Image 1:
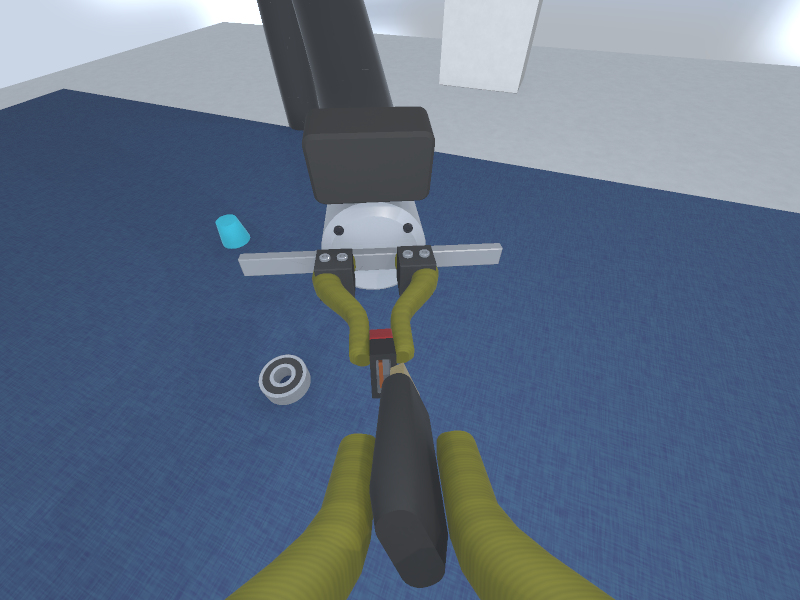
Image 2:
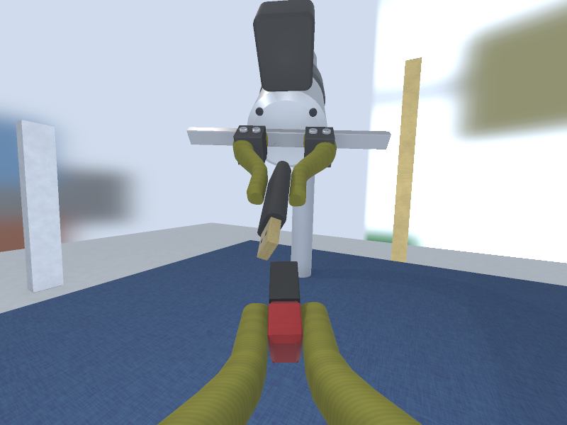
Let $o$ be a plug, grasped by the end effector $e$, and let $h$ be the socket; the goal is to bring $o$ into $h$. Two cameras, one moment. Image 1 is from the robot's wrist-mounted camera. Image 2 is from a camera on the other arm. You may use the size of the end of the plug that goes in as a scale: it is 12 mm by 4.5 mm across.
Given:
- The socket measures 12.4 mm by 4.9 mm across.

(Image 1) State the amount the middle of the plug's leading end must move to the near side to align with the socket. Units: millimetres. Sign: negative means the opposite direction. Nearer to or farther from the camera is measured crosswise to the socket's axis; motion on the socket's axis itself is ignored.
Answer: -2.3
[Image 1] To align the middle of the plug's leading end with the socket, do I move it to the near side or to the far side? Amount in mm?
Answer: 2.3 mm to the far side
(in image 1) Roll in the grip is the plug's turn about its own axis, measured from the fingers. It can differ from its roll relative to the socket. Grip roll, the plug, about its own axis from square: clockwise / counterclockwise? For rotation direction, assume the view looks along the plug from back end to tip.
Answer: counterclockwise
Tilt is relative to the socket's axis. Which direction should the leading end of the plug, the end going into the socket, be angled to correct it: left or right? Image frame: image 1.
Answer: left
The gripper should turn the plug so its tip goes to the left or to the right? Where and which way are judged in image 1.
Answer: So the tip goes to the left.
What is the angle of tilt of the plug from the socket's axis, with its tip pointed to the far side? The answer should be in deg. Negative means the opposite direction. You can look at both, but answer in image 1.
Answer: 5
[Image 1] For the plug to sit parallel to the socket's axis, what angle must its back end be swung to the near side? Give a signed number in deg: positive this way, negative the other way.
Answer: -5
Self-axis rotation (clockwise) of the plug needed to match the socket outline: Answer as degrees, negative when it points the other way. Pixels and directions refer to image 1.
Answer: 23
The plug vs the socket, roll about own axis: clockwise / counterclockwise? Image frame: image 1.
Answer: counterclockwise
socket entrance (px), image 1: (384, 376)
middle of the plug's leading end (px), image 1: (405, 381)
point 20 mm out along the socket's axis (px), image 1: (387, 413)
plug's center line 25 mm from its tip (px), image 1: (406, 431)
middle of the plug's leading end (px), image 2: (267, 251)
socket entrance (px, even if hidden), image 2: (284, 276)
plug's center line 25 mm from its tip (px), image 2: (274, 206)
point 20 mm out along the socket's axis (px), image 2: (283, 235)
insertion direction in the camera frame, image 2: [0.01, 0.63, -0.78]
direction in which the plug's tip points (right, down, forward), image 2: [-0.08, 0.69, -0.72]
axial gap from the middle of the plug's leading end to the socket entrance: 9.0 mm
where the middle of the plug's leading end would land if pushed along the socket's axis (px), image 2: (265, 271)
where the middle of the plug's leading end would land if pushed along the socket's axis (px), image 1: (402, 367)
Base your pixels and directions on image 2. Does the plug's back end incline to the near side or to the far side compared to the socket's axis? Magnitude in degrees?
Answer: 5° to the near side
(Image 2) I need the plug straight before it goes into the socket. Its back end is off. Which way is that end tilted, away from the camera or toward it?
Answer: Toward the camera.
